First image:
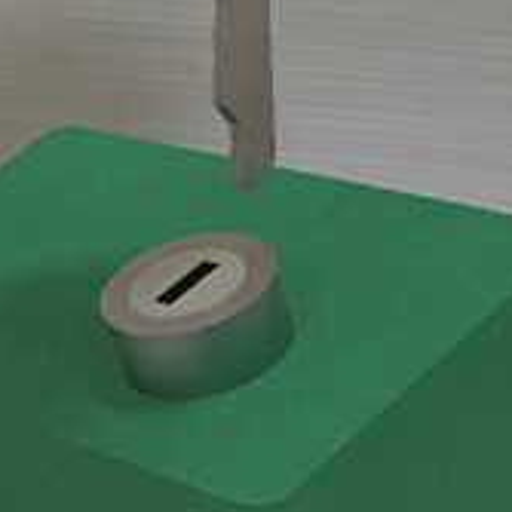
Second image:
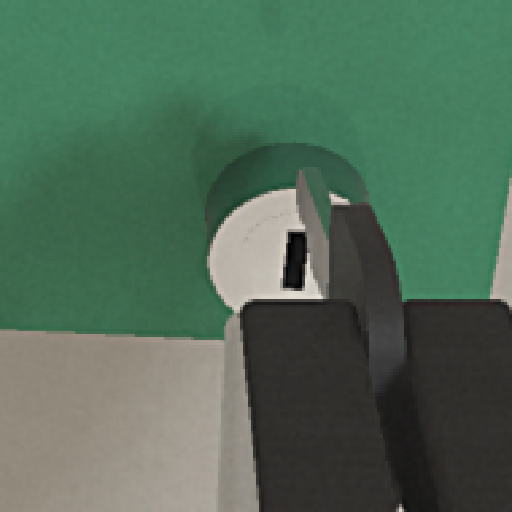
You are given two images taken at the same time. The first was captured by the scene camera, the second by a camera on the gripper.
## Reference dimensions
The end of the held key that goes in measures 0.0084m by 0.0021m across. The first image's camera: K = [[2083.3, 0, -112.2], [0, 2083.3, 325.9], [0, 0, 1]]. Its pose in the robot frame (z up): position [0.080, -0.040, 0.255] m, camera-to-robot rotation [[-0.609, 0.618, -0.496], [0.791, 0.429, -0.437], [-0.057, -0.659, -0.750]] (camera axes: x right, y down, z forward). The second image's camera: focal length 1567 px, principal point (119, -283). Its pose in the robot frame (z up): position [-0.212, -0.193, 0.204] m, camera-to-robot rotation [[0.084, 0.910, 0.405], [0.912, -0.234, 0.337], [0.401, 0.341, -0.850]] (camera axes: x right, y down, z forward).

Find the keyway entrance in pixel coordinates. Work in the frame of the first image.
(186, 283)
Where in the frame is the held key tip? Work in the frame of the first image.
(247, 188)
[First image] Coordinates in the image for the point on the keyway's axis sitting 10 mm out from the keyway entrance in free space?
(164, 212)
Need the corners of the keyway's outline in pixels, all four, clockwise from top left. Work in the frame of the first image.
(152, 301), (203, 260), (220, 264), (169, 306)
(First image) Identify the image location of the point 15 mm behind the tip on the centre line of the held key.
(242, 67)
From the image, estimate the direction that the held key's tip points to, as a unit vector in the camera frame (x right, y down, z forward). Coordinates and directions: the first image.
[0.11, 0.93, 0.34]
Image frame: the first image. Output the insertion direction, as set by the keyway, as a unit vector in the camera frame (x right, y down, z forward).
[0.33, 0.81, 0.48]
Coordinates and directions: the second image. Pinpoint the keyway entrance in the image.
(295, 260)
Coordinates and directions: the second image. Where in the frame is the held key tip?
(305, 193)
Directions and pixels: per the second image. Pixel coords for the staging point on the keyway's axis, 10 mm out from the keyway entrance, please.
(304, 317)
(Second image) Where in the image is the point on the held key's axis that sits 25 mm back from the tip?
(338, 282)
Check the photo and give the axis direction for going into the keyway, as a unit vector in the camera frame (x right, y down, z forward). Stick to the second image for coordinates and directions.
[0.00, -0.35, 0.94]
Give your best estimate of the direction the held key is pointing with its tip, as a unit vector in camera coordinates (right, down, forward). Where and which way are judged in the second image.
[-0.02, -0.06, 1.00]
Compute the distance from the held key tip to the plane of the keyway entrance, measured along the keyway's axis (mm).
4.9
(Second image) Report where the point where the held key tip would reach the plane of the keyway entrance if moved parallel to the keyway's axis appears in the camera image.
(301, 168)
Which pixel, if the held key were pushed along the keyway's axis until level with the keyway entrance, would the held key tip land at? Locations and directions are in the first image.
(257, 221)
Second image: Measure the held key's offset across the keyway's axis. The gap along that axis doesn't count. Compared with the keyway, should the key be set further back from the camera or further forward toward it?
Further back
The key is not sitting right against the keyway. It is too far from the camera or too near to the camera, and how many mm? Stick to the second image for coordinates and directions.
Too near to the camera, by 13.5 mm.
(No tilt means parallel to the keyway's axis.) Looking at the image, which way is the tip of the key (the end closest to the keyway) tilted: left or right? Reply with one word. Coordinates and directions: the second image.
left
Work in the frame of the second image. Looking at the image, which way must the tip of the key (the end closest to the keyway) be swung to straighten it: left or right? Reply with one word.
right
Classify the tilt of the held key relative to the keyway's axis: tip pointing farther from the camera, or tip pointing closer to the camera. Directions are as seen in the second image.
Farther
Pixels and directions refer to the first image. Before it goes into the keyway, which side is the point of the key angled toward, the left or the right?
It's angled toward the left.
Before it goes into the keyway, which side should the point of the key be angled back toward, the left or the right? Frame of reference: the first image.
It should be angled back toward the right.
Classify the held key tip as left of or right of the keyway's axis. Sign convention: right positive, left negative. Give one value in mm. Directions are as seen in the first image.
10.2
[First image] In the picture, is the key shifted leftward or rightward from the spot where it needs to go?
It's shifted rightward.
